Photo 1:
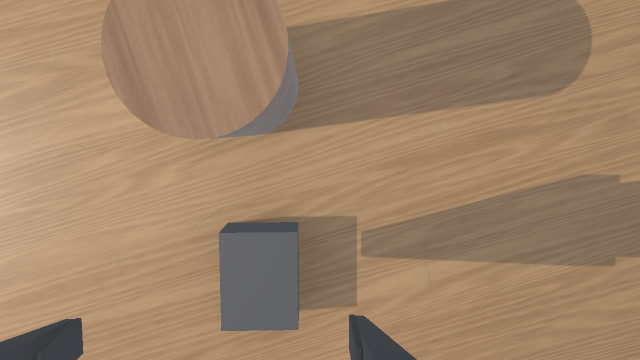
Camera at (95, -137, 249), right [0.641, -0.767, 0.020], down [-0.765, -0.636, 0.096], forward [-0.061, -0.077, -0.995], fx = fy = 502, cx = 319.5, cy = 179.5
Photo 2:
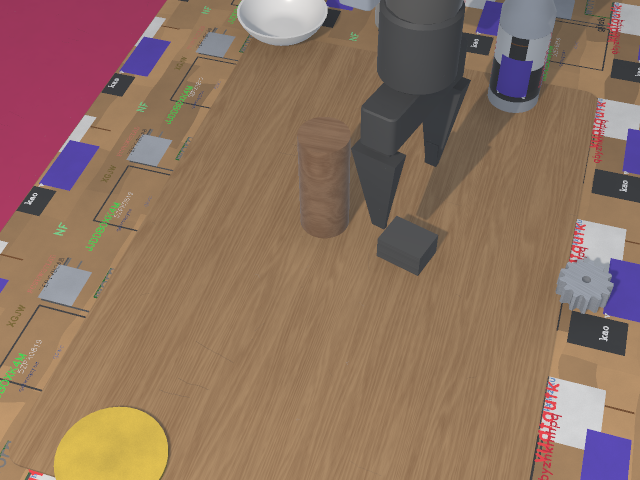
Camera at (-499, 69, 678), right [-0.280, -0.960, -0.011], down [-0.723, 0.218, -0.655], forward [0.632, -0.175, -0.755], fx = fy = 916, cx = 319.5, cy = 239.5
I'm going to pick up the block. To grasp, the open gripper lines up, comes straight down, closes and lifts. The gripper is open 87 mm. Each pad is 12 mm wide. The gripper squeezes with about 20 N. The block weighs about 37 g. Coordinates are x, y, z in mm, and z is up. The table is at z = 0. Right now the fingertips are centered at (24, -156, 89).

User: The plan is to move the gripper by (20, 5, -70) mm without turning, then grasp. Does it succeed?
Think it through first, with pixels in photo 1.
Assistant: Open fingertips: (168, 235) and (356, 233)
Their height above the table: 19 mm
Way in: clear.
The fingers overlap it by 6 mm from their tips.
Width at the pads: 34 mm
Once gripped, the pads press on it head-on.
Weight: about 37 g
Center of mass: (261, 274), 20 mm horizontally from the middle of where it's gripped
The pads can hold that.
Answer: Yes
